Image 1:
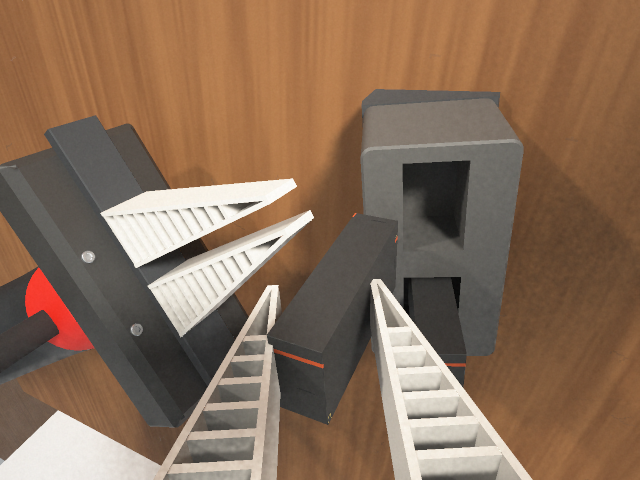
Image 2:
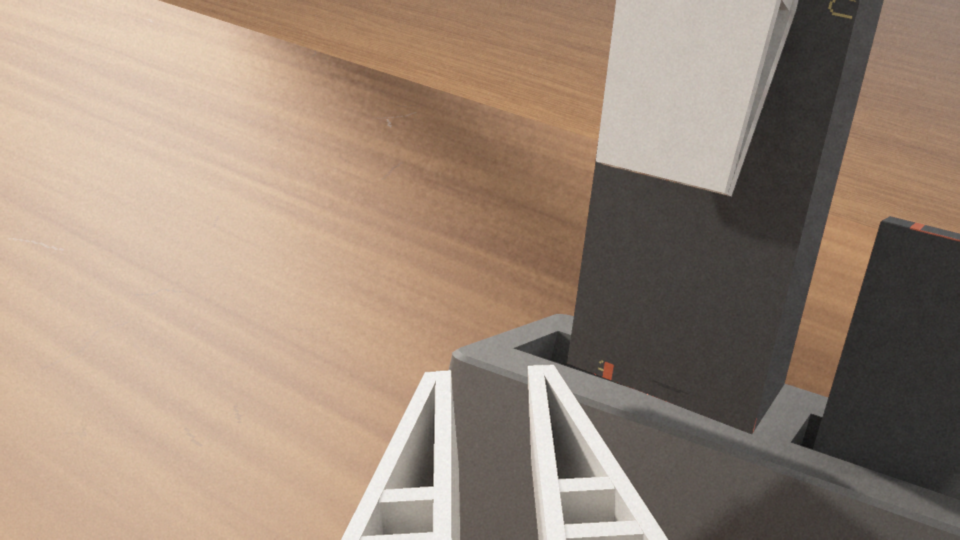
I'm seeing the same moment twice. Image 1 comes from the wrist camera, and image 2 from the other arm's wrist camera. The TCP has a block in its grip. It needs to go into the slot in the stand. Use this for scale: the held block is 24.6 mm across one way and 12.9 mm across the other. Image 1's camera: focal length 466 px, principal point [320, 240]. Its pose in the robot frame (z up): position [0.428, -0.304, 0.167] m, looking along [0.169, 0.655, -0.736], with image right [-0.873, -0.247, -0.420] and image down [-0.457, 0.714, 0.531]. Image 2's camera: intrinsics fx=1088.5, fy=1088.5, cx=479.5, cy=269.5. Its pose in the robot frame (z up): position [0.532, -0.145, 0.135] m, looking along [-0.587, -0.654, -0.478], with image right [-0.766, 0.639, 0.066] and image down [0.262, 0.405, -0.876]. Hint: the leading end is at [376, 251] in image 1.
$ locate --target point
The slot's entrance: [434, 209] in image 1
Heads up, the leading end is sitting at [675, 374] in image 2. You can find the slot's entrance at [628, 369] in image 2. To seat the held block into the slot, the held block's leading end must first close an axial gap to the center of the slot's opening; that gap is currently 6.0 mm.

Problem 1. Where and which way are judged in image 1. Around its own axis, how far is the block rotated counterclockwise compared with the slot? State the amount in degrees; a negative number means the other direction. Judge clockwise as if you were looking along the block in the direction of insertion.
-3
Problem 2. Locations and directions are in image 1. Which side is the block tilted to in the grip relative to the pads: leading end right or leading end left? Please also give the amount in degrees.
right, 26 deg
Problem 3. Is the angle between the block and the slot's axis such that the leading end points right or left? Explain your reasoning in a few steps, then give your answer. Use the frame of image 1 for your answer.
Leading end at [376, 251]
50 mm back along its center line: [302, 375]
If it were straight, that would be at [375, 385]
The difference has a component of 73.4 px left
At about 4.52 px/mm, that's 73.4 / 4.52 = 16.2 mm
Its rear end leans asin(16.2 / 50) = 19° that way, so its leading end points right
Answer: right
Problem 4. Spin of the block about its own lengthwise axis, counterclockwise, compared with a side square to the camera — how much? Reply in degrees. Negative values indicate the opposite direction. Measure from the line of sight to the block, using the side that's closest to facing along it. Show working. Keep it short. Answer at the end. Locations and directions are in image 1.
Across its leading end, its midline runs from [356, 246] to [396, 255]
Square to the camera, that would run from [357, 240] to [394, 261]
So it's rolled about 23° counterclockwise
Answer: 23
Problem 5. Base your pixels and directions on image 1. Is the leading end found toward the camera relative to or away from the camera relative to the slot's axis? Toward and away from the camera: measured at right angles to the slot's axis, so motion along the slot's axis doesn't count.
away
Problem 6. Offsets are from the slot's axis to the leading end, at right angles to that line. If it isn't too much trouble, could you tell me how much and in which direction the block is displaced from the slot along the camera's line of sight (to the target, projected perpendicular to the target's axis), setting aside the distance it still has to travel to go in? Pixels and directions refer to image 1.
9.1 mm away from the camera
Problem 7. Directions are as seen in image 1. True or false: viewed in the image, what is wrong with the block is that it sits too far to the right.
False
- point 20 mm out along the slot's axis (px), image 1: [442, 247]
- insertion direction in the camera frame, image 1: [0.10, -0.55, 0.83]
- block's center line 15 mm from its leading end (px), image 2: [695, 272]
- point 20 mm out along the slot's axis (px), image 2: [662, 238]
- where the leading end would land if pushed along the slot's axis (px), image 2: [663, 418]
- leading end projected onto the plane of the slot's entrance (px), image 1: [376, 240]
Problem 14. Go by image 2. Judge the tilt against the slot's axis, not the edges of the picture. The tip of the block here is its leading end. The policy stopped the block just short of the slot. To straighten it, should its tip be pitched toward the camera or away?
Its tip should be pitched toward the camera.
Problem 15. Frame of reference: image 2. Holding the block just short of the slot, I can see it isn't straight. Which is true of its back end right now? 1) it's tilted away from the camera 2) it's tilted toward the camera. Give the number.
2
